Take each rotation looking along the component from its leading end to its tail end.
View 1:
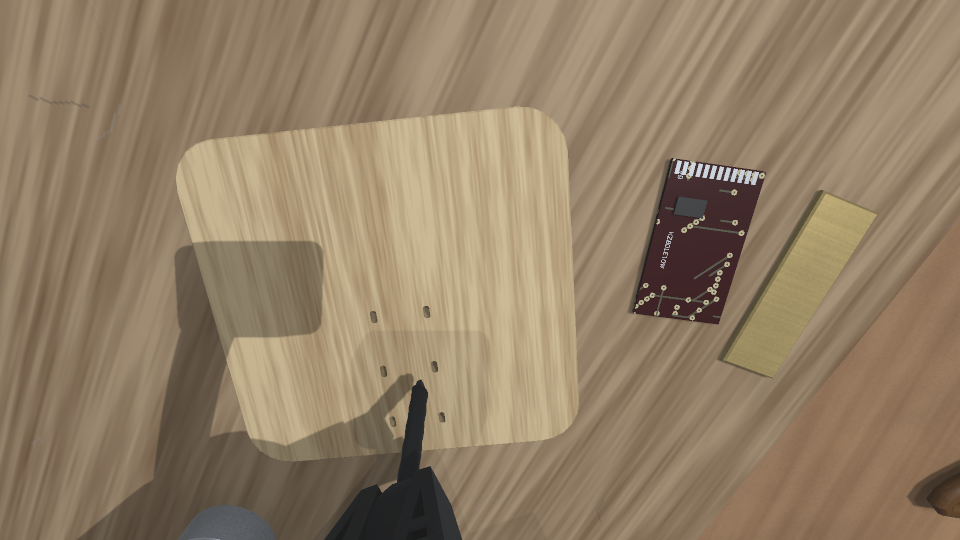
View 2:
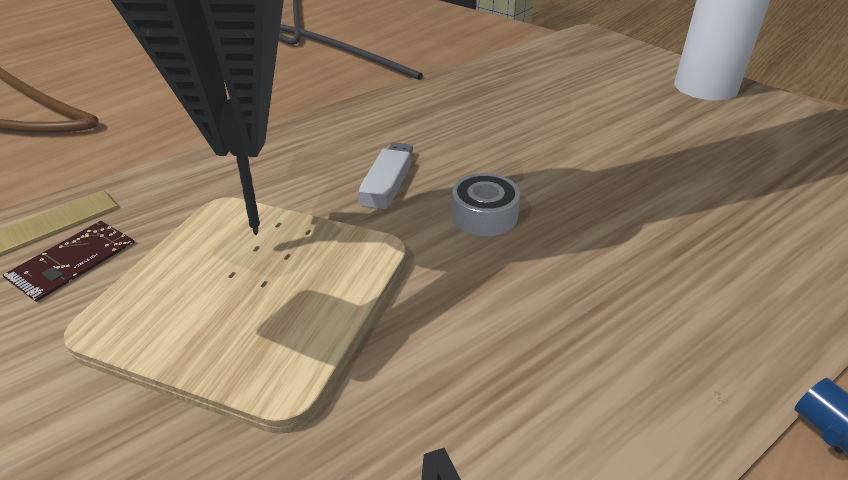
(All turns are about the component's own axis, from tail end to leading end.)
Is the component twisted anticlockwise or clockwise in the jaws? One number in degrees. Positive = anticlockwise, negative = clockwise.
0
